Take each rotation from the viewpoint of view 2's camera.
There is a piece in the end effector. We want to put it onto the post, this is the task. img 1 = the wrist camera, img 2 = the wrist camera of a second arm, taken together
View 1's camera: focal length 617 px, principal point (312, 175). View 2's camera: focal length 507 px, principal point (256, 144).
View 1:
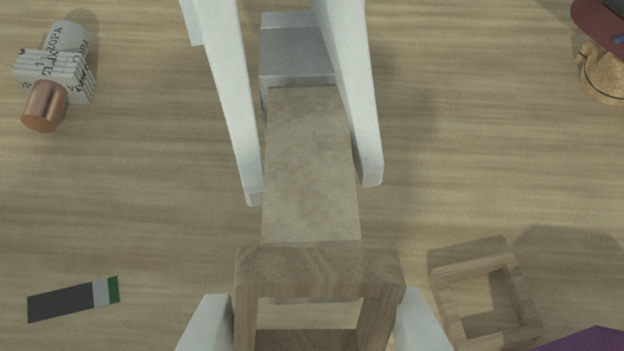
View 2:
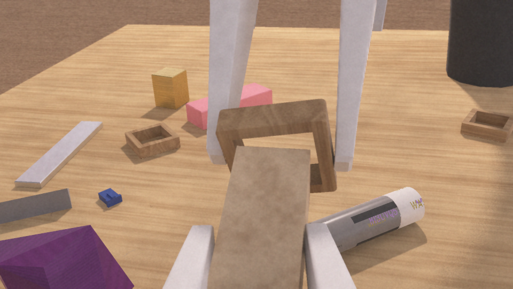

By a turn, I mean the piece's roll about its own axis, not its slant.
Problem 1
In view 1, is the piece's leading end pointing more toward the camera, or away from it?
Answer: Away

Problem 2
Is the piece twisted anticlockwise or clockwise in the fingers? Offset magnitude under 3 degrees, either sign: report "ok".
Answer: Anticlockwise
